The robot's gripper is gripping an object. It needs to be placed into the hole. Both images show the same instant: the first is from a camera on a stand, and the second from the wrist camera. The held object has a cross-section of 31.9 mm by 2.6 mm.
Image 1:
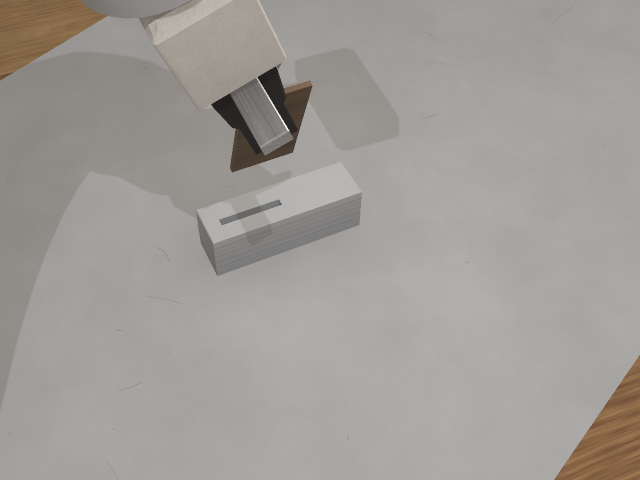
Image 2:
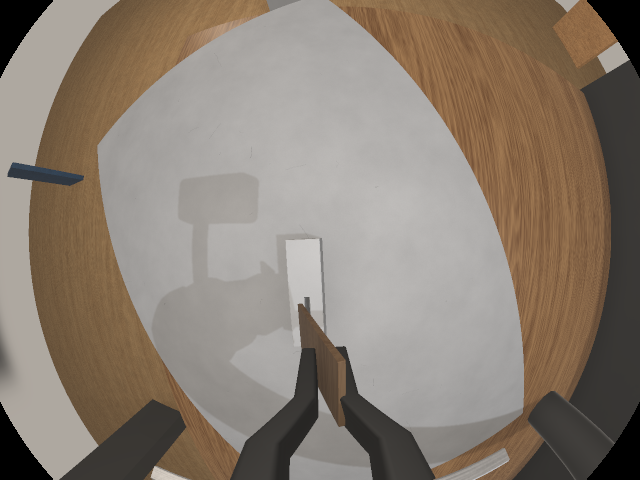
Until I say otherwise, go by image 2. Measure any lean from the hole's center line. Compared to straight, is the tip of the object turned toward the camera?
No
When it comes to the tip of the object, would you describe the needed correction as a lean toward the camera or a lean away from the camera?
Toward
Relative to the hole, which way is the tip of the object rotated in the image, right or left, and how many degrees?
Left, 19 degrees
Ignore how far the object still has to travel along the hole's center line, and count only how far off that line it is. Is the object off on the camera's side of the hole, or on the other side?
the camera's side
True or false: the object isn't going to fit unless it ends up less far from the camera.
False
